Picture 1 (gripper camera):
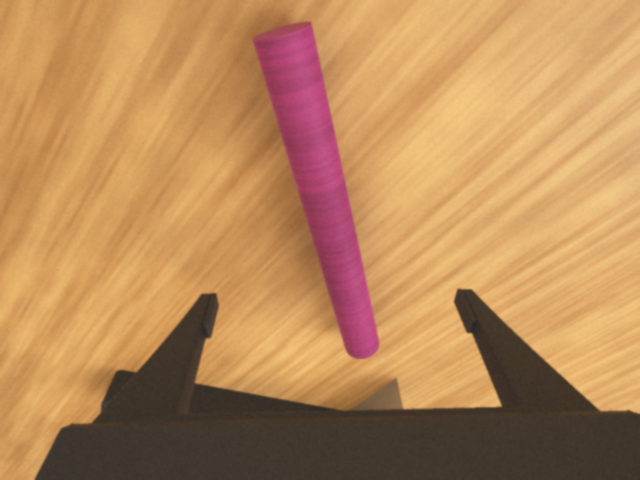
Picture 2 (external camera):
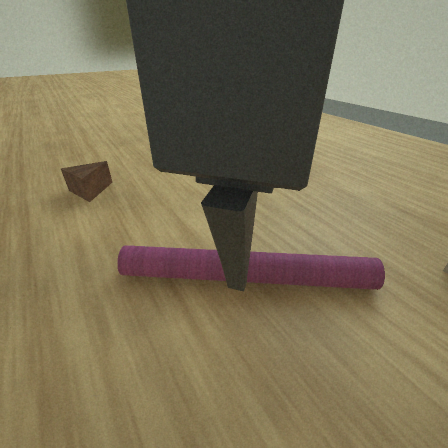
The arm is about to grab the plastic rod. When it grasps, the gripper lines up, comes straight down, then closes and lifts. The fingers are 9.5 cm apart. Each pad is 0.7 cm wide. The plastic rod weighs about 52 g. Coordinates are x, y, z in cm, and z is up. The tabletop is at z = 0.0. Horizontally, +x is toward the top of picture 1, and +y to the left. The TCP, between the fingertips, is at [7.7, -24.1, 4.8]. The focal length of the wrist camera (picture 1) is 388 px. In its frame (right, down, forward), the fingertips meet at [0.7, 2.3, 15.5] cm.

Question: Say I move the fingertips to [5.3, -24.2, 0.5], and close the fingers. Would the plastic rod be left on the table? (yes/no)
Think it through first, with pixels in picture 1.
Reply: Open fingertips: [242, 273] and [423, 270]
Their height above the table: 0.5 cm
Way in: clear.
The fingers overlap it by 1.5 cm from their tips.
Width at the pads: 2.1 cm
Once gripped, the pads press on it about 10° from head-on.
Weight: about 52 g
Center of mass: [332, 230], 3.1 cm horizontally from the middle of where it's gripped
The pads can hold that.
Answer: no

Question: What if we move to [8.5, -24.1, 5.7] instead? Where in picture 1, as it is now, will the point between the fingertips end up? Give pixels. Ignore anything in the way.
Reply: [339, 299]
